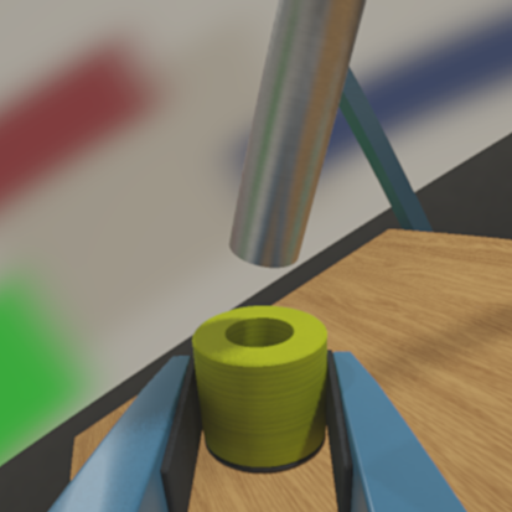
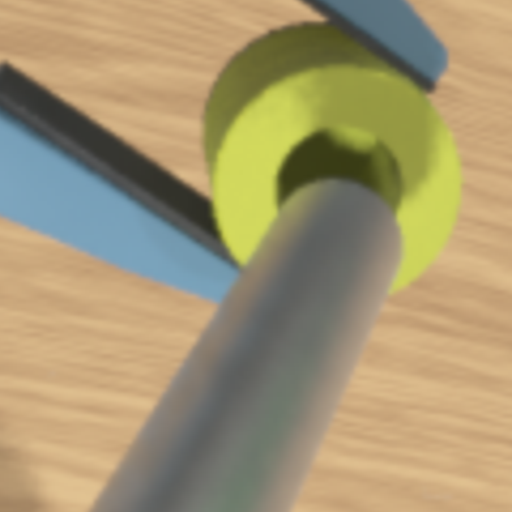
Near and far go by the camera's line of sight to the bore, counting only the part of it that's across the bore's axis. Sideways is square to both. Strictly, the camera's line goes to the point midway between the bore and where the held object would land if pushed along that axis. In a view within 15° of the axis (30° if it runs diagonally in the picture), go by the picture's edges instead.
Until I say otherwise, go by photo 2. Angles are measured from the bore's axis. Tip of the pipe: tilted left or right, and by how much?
Right by 17°

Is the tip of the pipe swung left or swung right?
It's swung right.

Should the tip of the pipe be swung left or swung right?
It should be swung left.

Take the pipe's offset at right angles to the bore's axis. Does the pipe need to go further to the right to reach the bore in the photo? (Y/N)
Y
